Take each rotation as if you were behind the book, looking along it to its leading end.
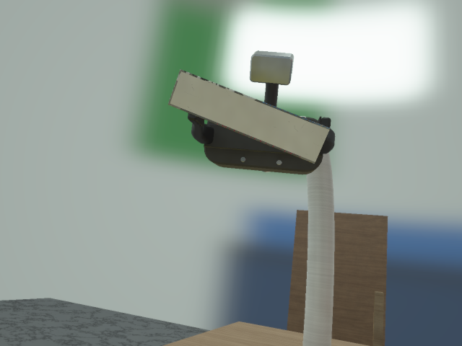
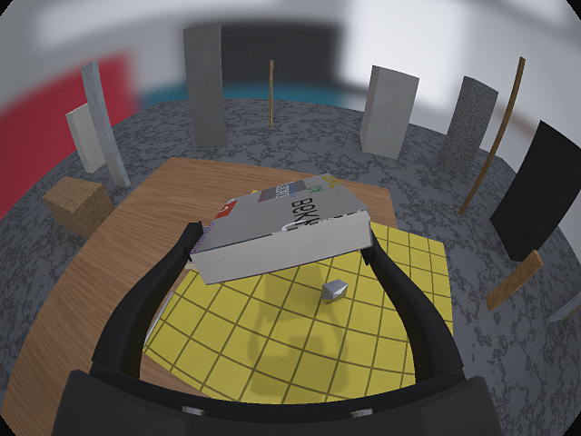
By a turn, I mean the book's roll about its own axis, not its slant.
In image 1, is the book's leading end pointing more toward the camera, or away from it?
toward

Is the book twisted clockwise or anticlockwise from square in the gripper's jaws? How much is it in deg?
anticlockwise, 17 degrees

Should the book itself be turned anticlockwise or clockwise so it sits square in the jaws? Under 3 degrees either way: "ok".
clockwise

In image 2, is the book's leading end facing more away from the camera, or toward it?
away
